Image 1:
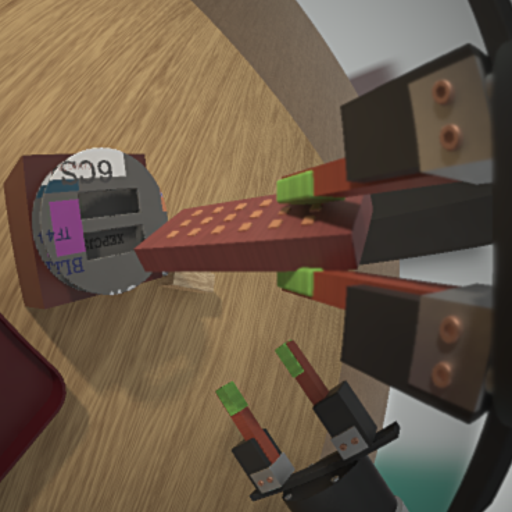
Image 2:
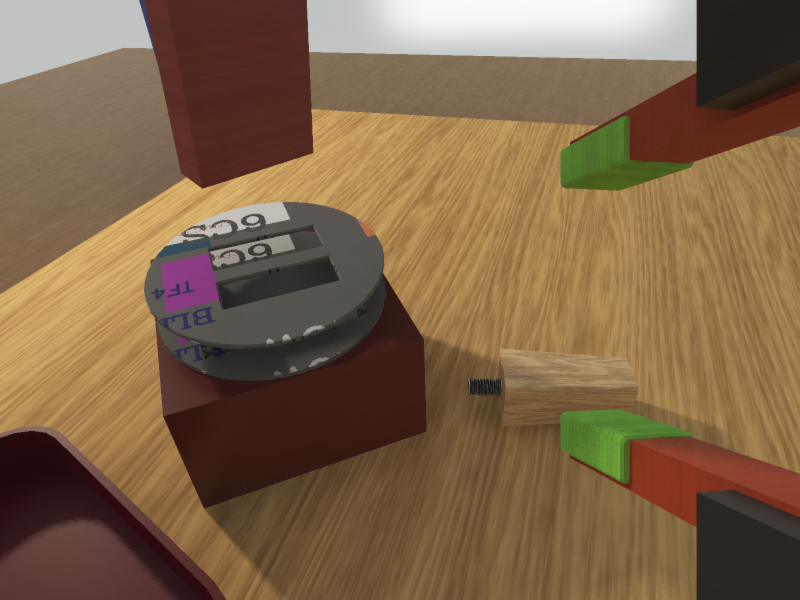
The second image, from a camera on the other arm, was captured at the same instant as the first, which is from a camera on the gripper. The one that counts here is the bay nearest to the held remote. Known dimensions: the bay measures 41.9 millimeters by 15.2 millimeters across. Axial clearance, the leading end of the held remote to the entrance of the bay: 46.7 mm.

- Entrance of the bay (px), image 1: (116,241)
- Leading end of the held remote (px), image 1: (164,238)
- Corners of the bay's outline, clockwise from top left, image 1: (83,233), (142,224), (146,248), (88,260)
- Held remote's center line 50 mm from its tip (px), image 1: (254,230)
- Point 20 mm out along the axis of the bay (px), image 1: (135,239)
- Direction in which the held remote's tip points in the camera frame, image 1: [-0.73, 0.07, 0.68]
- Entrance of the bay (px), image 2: (278,280)
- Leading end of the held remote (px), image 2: (250,163)
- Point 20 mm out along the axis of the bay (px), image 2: (269,234)
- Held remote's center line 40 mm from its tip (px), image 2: (232,18)
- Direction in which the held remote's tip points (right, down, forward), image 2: [-0.06, 0.77, 0.63]
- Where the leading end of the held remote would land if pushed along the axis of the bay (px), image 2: (275,282)
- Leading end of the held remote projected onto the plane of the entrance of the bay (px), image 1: (115,242)

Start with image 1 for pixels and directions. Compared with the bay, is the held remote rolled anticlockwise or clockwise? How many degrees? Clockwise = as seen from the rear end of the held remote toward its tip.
Anticlockwise, 22.8 deg

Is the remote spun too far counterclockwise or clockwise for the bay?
Counterclockwise

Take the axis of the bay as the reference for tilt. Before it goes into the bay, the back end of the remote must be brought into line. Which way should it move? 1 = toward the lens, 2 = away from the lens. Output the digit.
1

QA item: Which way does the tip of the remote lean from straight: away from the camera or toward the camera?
The tip leans 4.4° toward the camera.

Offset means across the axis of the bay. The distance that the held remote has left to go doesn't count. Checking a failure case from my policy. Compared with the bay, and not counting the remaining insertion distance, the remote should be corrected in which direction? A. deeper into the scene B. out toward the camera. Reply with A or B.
A

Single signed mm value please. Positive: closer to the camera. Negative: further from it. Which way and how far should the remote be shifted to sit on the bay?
-1.3

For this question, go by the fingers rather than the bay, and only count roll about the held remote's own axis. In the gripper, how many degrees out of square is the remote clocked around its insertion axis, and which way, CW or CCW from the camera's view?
30.3° CCW

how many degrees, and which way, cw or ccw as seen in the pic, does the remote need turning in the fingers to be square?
30.3° cw
